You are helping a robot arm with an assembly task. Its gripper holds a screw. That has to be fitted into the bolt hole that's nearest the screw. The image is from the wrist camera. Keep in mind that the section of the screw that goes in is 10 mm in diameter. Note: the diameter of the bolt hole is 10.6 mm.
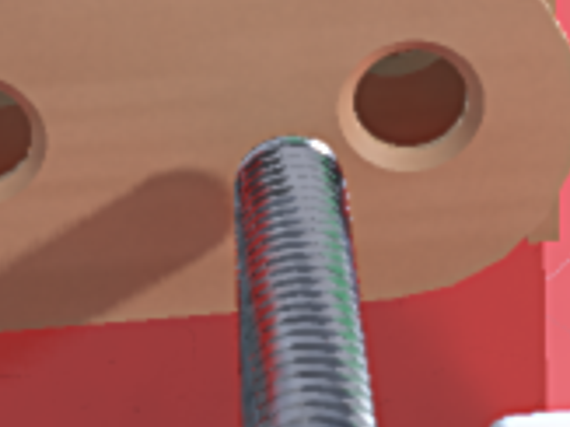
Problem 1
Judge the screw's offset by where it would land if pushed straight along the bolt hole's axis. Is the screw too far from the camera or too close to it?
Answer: Too far from the camera, by 3.0 mm.
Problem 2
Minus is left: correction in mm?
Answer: 11.7 mm
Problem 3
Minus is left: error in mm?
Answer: -11.7 mm
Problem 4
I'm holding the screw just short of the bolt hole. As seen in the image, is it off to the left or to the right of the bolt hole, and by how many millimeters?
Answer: To the left, 11.7 mm
